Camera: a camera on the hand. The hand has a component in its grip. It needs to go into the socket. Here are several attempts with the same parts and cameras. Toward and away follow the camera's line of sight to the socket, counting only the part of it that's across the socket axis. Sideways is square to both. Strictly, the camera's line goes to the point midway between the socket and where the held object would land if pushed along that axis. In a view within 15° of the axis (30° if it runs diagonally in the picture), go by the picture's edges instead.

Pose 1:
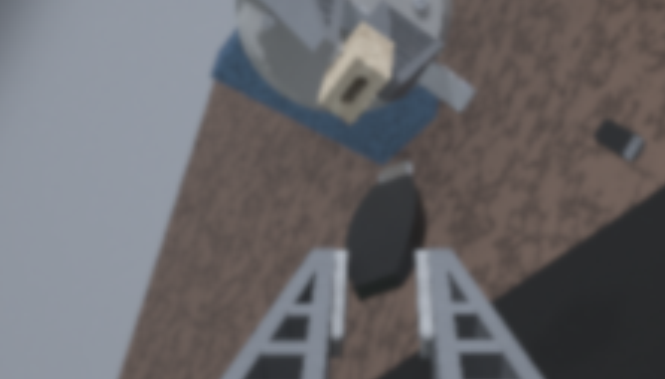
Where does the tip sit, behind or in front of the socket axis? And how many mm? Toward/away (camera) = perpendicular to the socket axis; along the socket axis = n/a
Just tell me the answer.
7 mm behind
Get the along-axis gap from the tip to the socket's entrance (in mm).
22

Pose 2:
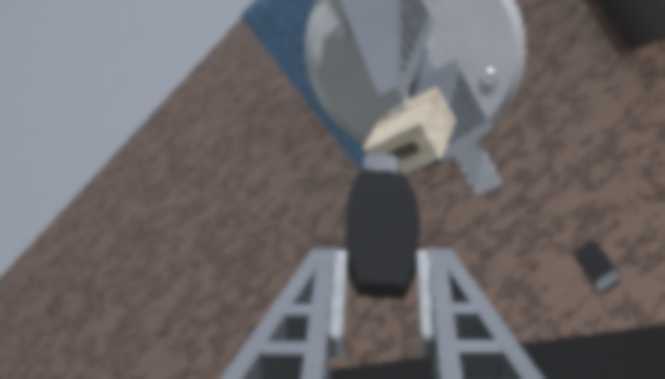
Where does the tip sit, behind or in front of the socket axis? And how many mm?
2 mm in front
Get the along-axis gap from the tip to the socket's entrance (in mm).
11

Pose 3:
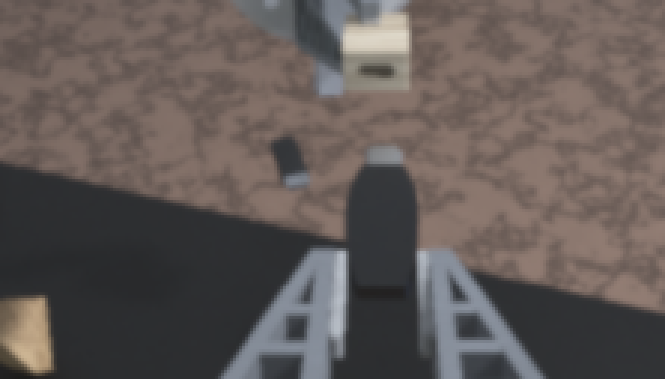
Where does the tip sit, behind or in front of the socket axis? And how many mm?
9 mm behind
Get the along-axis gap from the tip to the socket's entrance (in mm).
19

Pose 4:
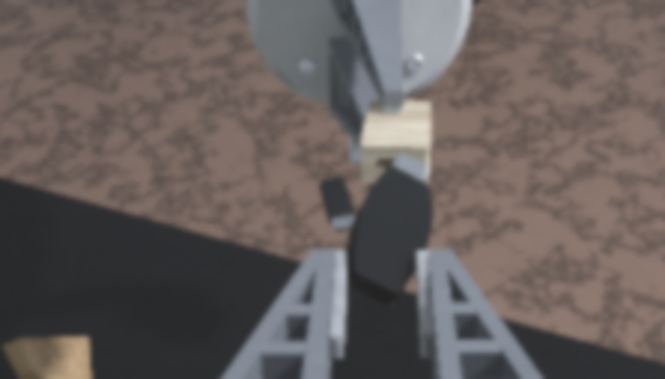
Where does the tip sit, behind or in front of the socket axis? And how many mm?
5 mm in front
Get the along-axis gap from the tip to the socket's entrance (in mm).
9

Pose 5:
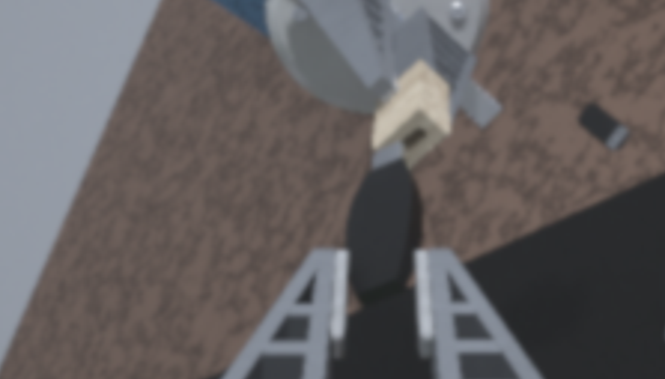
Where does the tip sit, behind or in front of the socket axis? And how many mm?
4 mm in front
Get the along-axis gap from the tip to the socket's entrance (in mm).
11
